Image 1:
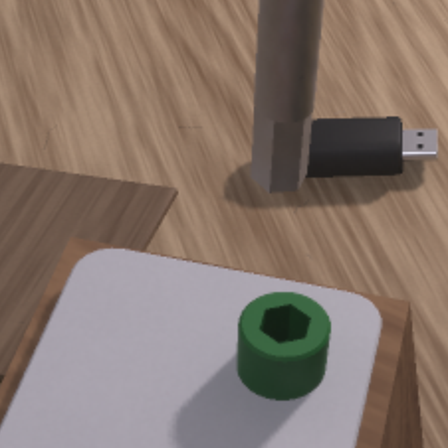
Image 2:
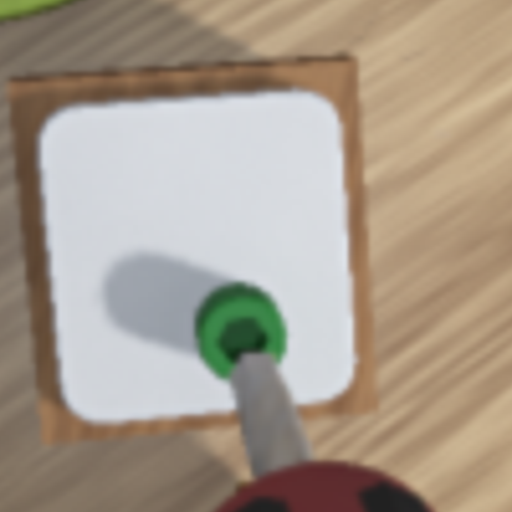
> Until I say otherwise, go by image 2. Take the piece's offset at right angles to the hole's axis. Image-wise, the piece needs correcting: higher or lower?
Lower
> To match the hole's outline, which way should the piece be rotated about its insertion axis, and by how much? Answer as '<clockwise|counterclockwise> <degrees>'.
counterclockwise 7
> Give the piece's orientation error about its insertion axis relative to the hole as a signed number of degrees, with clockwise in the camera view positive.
7°
